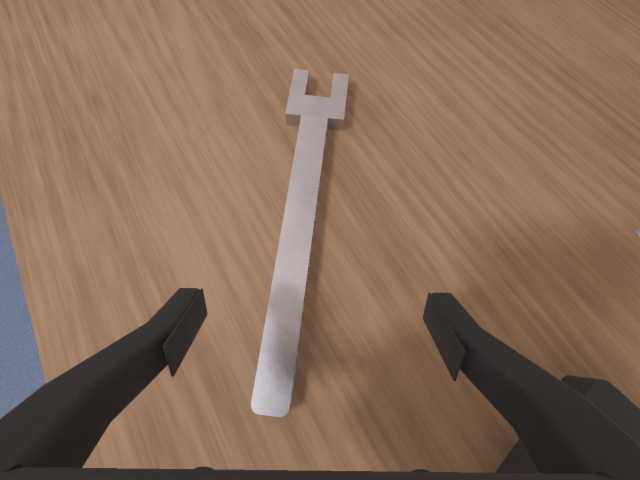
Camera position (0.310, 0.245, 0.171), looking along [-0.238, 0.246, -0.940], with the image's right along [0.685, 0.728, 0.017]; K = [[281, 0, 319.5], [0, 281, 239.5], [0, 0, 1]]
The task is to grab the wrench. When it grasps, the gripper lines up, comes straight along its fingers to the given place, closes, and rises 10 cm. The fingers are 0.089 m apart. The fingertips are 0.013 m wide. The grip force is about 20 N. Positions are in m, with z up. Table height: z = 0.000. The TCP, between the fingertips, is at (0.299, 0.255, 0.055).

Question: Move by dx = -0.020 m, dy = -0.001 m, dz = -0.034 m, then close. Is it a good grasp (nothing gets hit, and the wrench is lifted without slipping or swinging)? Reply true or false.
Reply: false

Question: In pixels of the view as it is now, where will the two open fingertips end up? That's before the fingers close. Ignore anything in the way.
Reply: (206, 283) and (372, 286)

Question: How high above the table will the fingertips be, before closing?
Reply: 0.021 m
